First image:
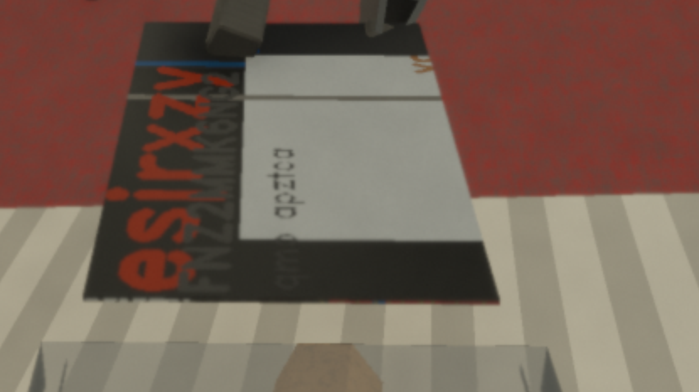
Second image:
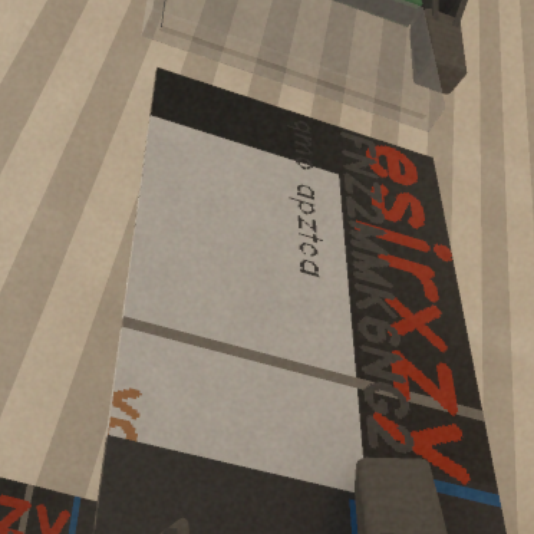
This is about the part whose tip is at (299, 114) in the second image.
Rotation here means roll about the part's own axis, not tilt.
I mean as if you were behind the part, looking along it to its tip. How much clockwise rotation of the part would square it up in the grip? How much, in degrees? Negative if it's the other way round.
-22
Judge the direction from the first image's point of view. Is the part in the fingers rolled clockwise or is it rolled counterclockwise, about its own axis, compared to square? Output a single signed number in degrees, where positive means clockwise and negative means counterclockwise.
-22
